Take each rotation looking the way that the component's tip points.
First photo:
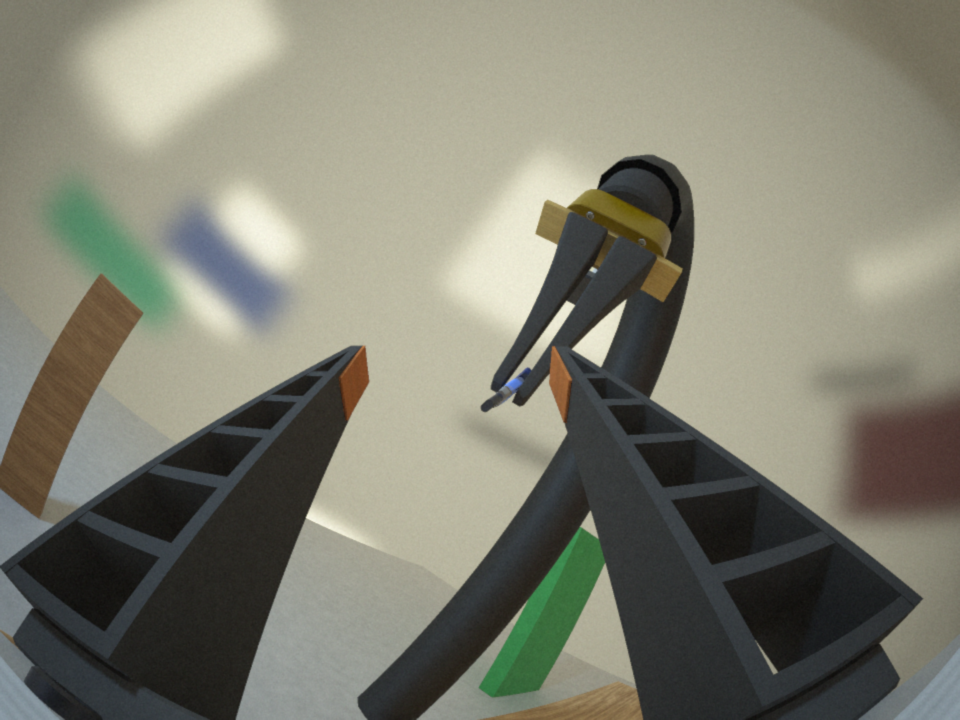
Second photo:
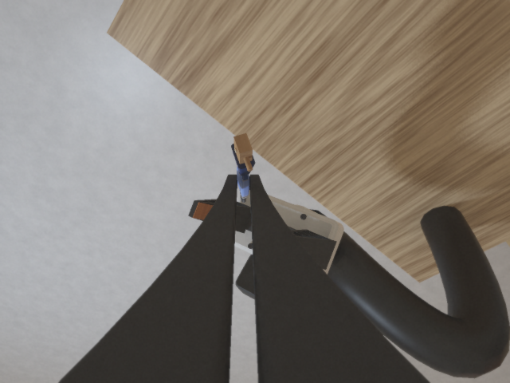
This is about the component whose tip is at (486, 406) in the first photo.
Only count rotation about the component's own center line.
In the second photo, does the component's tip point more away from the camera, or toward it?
Away

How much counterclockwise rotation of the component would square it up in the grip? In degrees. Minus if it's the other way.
-18
